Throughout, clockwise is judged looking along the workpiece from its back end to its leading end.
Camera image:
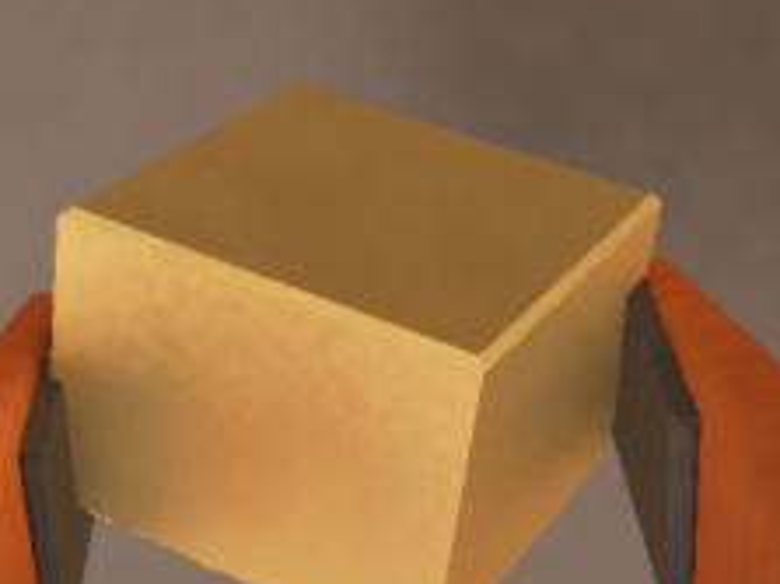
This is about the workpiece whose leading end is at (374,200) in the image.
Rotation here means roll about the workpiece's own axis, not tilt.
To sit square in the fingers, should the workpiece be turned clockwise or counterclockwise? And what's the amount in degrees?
Clockwise, 30 deg

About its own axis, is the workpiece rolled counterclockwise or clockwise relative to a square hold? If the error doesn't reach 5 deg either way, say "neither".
Counterclockwise

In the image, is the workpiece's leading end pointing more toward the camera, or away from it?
Toward
